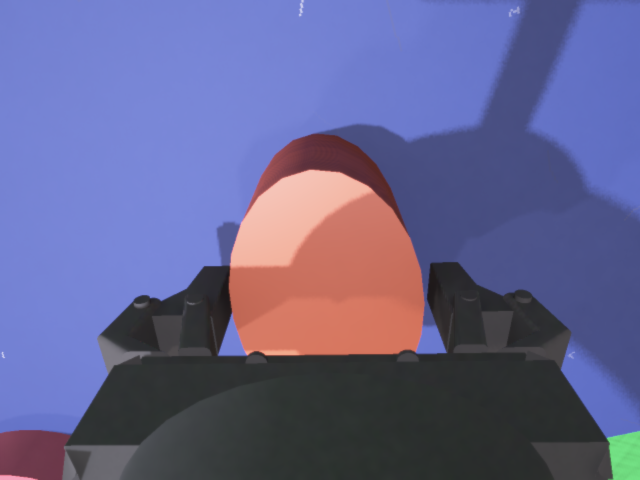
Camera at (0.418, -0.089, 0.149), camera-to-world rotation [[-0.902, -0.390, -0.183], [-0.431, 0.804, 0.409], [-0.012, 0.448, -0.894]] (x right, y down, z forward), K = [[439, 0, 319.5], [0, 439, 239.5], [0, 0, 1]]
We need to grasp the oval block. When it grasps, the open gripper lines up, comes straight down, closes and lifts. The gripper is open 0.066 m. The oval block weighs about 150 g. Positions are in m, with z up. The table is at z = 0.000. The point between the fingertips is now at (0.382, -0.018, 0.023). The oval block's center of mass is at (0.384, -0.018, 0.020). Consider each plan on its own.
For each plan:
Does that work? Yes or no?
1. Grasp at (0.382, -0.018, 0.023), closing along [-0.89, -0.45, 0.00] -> Yes
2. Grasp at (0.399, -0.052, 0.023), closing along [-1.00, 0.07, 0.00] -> No
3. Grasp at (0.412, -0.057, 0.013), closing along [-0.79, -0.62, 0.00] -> No
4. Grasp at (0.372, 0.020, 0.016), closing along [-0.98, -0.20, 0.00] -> No
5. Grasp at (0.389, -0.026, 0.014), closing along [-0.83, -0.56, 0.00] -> Yes
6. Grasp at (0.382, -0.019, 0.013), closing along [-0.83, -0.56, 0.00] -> Yes
